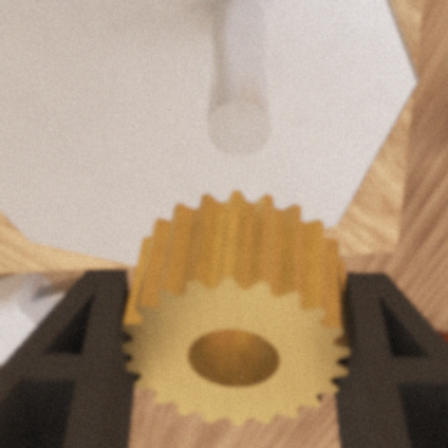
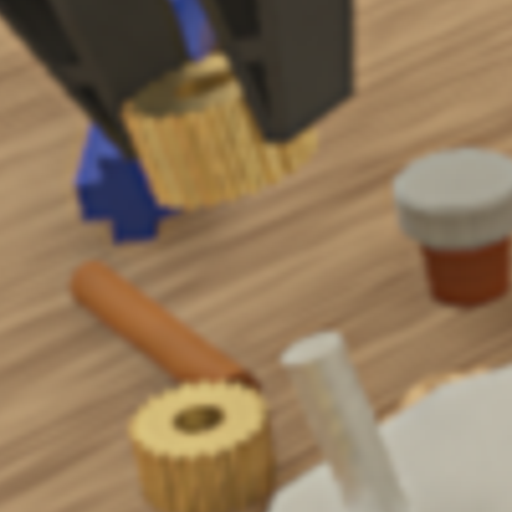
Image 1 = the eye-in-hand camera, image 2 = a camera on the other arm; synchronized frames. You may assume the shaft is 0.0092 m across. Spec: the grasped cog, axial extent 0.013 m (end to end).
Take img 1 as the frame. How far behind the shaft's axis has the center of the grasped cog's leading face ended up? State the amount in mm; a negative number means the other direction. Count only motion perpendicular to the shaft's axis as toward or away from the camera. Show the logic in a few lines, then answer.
Img 1: leading end at (241, 271), shaft at (239, 129)
Img 2: leading end at (237, 169), shaft at (311, 348)
Let g be the gap along the axis, d the offset away from img 1's camera, and s the offset to the right in img 1
s ≈ 0.1 mm
In img 1 it looks 16.2 mm out along the axis: 0.56 g + 0.83 d = 16.2
In img 2 it looks 27.0 mm out along the axis: 0.94 g + 0.24 d + 0.25 s = 27.0
Solving: g = 28.6 mm, d = 0.2 mm
Answer: 0.2
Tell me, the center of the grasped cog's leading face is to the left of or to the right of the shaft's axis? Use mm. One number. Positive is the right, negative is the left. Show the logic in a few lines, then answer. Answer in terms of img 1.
Leading end at (241, 271), shaft at (239, 129)
Gap along the axis ≈ 28.7 mm
Pushed straight on, it lands at (240, 130)
Its miss has a component of 1.0 px to the right
Scale that way ≈ 7.01 px/mm
Offset = 1.0 / 7.01 = 0.1 mm
Answer: 0.1
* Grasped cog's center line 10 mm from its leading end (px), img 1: (235, 337)
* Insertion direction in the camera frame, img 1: [-0.01, -0.72, 0.69]
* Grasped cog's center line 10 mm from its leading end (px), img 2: (213, 104)
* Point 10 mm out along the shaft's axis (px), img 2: (286, 287)
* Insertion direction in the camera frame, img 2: [0.32, 0.84, 0.45]
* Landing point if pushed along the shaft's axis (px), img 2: (311, 347)
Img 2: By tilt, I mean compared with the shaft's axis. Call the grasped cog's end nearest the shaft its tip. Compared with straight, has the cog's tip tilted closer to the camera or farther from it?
Farther from the camera.
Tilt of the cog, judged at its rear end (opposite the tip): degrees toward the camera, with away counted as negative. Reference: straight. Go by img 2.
3°
